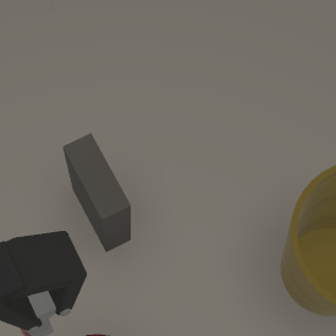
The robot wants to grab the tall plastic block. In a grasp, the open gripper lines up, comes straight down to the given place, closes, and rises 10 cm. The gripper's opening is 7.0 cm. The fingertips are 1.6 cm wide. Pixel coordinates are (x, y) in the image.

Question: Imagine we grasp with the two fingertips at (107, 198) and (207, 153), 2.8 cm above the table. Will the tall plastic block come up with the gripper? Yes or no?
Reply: No
